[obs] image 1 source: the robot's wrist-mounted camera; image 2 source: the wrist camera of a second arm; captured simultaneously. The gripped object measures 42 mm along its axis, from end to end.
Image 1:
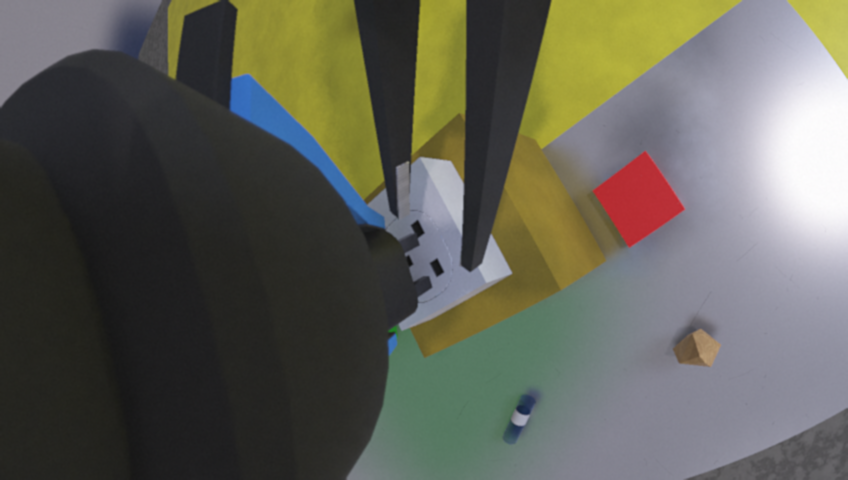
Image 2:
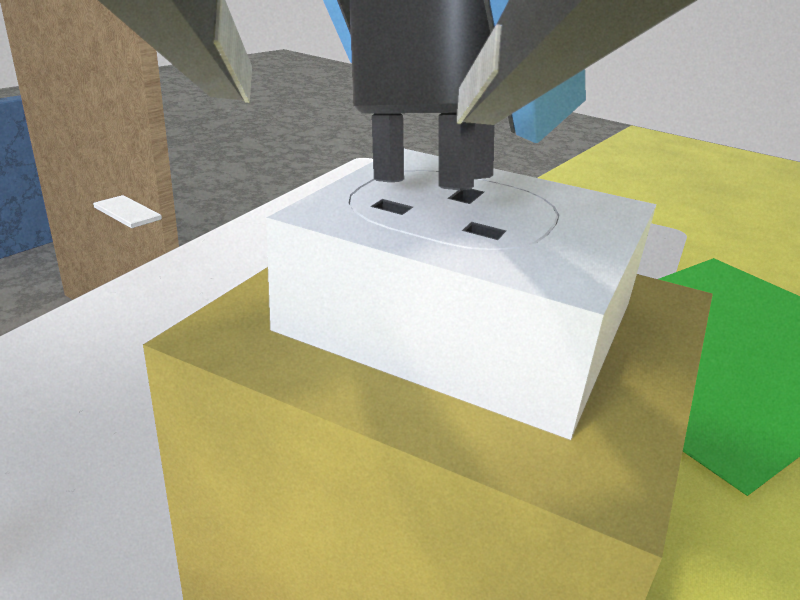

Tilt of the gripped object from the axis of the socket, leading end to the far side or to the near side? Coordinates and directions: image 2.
Near side
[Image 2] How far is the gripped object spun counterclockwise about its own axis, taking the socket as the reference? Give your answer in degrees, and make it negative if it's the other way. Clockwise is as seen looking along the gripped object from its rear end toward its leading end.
-24
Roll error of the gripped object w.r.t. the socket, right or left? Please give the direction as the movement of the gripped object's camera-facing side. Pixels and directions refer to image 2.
Left
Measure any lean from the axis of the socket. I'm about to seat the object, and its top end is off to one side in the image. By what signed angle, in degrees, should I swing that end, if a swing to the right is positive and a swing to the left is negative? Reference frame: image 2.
6°
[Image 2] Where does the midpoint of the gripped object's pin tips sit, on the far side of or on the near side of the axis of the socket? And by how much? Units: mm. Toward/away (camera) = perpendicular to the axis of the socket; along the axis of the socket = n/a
Far side, 1.2 mm
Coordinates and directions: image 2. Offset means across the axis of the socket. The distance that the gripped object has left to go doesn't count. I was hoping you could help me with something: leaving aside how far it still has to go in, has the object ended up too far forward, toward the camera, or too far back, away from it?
back
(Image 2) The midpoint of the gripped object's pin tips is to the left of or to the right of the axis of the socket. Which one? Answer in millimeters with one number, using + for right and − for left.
-1.0
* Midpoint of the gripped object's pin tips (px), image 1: (408, 261)
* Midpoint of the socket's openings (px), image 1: (414, 257)
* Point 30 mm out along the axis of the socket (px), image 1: (373, 264)
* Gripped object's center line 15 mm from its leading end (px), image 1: (388, 272)
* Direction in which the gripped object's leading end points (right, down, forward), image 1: [0.62, -0.32, 0.71]
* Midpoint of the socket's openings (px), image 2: (453, 204)
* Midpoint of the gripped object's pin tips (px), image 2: (452, 181)
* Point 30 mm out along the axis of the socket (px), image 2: (469, 68)
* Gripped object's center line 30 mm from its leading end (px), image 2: (452, 38)
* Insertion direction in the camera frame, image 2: [-0.07, 0.86, 0.50]
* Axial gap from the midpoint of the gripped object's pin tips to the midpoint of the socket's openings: 5.1 mm
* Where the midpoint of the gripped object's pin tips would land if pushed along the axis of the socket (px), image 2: (449, 202)
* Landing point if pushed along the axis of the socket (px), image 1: (414, 260)
